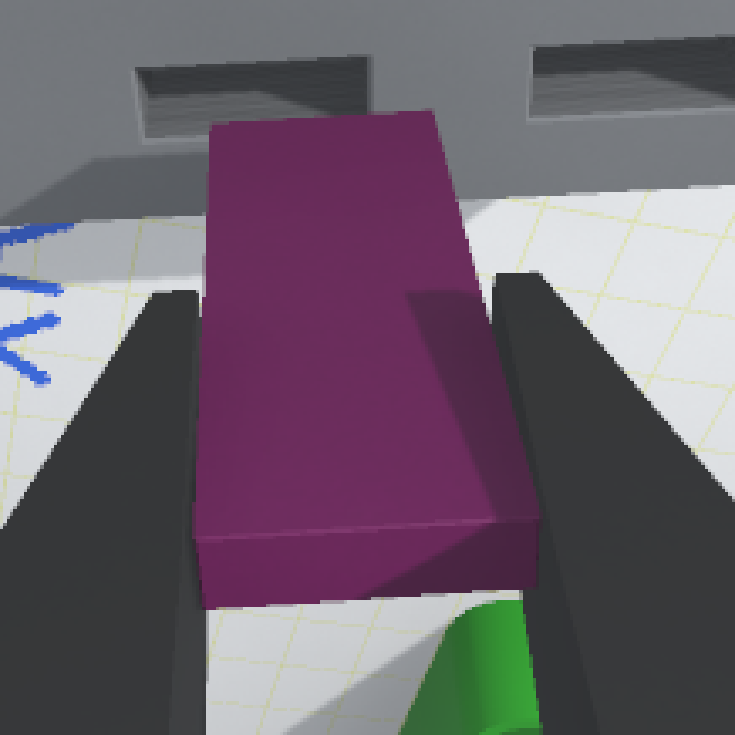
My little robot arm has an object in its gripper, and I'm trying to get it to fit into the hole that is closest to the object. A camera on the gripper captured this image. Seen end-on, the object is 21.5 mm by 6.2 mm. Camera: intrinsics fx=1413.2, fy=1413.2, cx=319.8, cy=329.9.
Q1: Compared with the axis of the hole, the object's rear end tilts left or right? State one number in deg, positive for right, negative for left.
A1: +1
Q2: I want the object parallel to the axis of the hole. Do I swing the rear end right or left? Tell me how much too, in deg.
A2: left, 1°
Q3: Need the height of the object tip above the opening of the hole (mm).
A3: 9.1 mm
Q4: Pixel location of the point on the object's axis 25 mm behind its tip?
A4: (337, 278)
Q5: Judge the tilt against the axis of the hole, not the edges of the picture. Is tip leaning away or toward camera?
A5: away
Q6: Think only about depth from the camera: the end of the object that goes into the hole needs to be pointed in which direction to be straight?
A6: Toward the camera
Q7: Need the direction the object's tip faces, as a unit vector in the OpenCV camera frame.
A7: [-0.05, -0.55, 0.83]
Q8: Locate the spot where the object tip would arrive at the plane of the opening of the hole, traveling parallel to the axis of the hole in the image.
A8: (319, 96)
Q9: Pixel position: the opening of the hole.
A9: (253, 100)
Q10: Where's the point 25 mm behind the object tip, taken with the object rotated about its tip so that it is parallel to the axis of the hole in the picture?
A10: (335, 305)
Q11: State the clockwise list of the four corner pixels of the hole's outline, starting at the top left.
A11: (135, 72), (367, 59), (368, 128), (144, 140)
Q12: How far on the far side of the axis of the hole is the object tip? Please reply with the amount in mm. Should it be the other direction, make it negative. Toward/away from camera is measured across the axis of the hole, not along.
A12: -0.2
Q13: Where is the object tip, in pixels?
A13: (322, 144)
